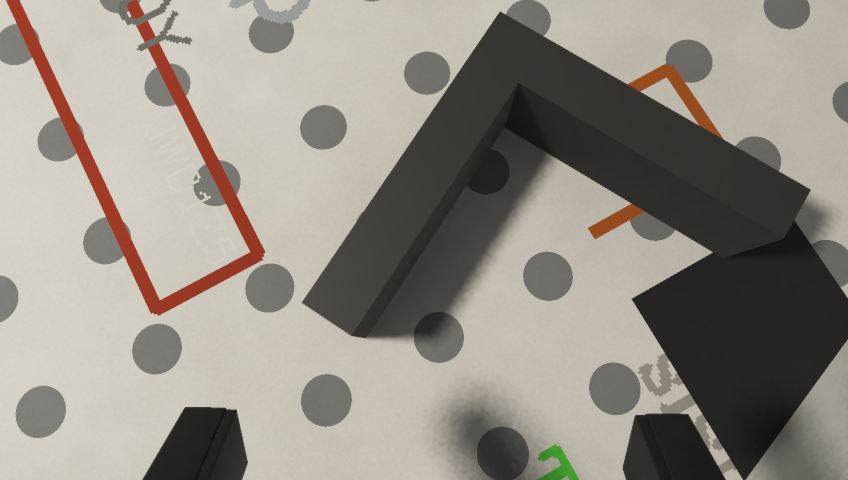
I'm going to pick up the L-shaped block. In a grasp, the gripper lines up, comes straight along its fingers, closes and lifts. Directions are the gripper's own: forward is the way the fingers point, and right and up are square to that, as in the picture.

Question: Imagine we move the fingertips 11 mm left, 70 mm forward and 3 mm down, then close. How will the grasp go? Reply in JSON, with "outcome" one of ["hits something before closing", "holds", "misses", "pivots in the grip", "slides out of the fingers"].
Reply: {"outcome": "holds"}

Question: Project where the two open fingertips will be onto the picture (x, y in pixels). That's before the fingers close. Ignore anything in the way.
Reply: (277, 243) and (512, 245)

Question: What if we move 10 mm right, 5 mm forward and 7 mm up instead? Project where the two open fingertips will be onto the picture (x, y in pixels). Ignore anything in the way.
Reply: (306, 385) and (690, 390)

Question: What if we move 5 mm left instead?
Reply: (211, 434) and (594, 440)
